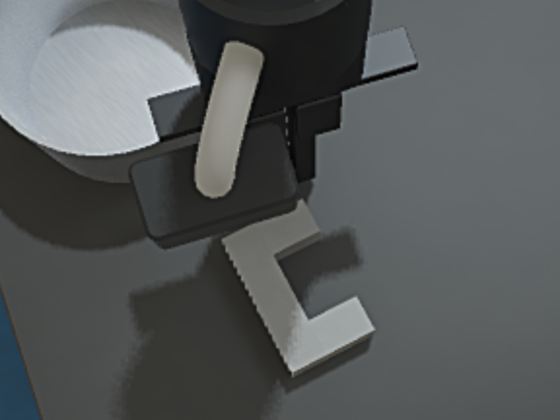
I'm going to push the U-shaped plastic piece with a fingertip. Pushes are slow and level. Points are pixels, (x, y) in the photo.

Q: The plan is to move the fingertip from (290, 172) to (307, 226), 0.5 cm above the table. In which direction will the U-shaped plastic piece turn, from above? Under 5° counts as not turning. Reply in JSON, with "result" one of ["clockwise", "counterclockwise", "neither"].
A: {"result": "clockwise"}
